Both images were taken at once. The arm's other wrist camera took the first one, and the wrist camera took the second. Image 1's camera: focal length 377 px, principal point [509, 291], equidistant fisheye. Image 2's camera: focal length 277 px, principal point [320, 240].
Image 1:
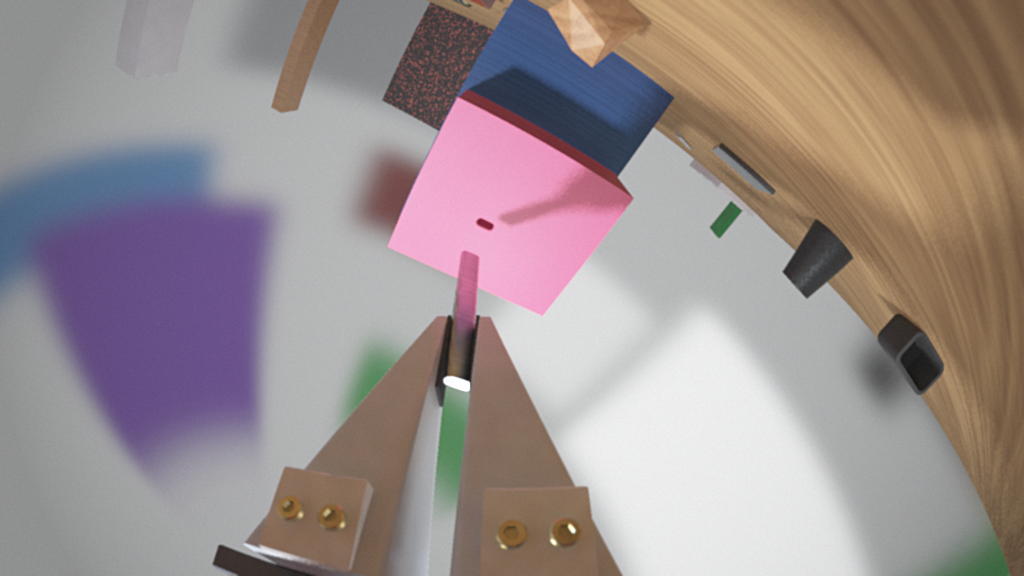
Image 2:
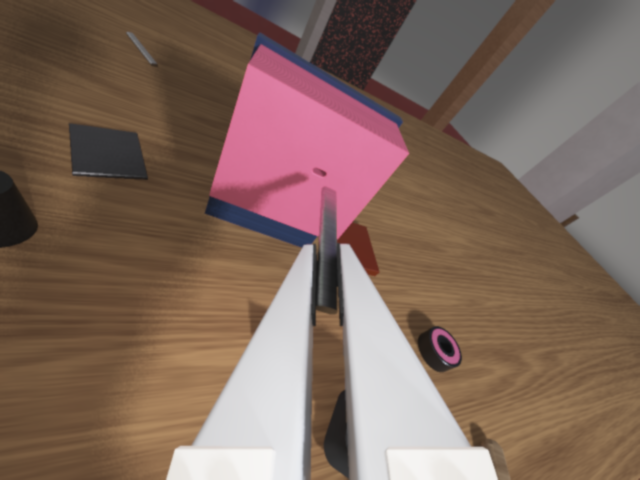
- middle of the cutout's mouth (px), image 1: [485, 224]
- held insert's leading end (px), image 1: [470, 256]
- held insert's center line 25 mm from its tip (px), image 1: [466, 294]
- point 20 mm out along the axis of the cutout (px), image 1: [482, 246]
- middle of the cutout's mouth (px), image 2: [319, 172]
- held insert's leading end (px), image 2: [329, 191]
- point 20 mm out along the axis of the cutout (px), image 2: [319, 195]
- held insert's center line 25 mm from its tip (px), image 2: [328, 226]
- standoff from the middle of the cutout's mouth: 22 mm
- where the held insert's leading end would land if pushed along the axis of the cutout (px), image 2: [328, 166]
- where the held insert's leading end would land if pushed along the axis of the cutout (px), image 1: [474, 231]

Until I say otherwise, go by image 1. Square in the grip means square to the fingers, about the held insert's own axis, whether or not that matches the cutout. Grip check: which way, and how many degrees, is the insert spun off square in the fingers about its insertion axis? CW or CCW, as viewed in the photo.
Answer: CW 29°

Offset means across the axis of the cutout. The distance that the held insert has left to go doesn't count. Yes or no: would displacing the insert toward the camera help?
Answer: Yes

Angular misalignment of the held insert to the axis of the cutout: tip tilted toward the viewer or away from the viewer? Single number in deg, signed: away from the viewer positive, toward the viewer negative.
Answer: 0

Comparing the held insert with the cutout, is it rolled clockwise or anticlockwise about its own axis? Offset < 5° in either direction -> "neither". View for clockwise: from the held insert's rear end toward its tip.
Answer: neither

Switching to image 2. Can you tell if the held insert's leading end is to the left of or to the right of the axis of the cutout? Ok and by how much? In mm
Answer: 5 mm right

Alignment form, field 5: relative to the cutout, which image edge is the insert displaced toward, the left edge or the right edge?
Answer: Right edge
